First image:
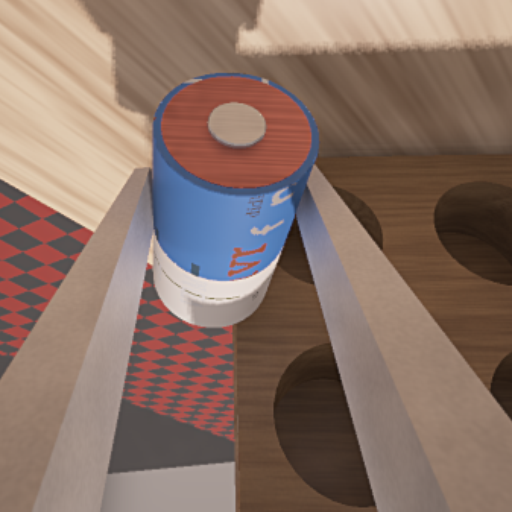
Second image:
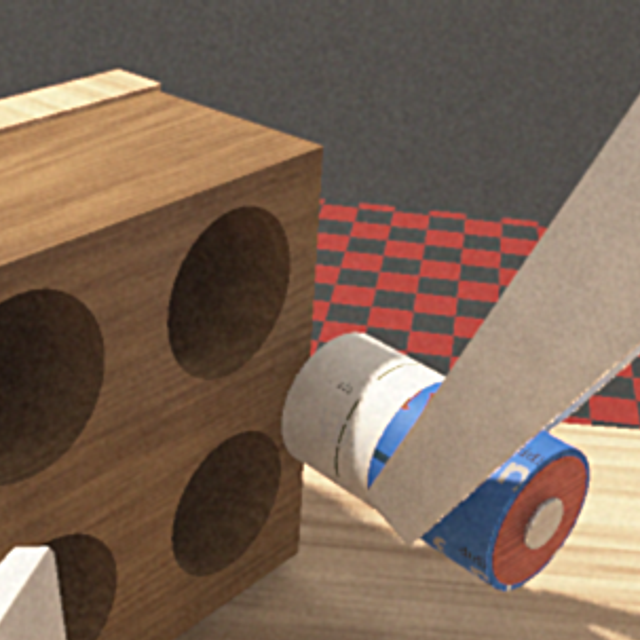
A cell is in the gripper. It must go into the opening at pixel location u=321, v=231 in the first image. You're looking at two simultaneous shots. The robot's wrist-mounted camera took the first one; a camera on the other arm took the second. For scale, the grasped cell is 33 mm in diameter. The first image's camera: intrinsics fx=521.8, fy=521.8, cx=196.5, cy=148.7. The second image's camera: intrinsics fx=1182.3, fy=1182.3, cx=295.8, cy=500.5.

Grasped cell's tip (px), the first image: (210, 271)
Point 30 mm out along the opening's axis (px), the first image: (335, 170)
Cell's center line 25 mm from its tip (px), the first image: (219, 224)
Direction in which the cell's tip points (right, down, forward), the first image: [-0.06, 0.65, 0.76]
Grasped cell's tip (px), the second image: (333, 398)
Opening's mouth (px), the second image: (228, 504)
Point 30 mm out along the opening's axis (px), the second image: (333, 563)
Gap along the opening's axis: 2.0 mm
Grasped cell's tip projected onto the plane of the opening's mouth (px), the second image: (326, 395)
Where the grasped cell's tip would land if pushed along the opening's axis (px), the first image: (211, 274)

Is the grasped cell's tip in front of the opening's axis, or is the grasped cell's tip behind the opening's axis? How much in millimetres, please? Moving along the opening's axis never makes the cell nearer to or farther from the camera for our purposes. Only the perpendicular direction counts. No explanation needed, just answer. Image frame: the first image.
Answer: 18.3 mm in front

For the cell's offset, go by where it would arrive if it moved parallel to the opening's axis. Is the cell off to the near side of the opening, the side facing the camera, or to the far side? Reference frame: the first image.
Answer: near

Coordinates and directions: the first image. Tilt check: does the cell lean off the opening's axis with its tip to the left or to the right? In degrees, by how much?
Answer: 7° left

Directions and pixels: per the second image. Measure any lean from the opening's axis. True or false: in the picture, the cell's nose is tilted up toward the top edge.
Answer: True

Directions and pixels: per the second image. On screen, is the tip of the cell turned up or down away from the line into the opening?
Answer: up
